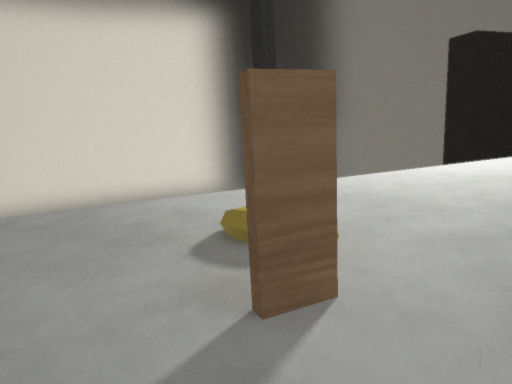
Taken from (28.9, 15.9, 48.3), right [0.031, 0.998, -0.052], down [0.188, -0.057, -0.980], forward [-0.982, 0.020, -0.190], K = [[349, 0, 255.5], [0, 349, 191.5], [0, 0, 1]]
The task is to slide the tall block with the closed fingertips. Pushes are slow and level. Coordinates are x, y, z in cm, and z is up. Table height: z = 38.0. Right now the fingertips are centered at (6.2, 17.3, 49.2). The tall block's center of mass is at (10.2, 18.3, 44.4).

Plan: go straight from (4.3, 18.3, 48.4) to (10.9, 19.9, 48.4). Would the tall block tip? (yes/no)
yes
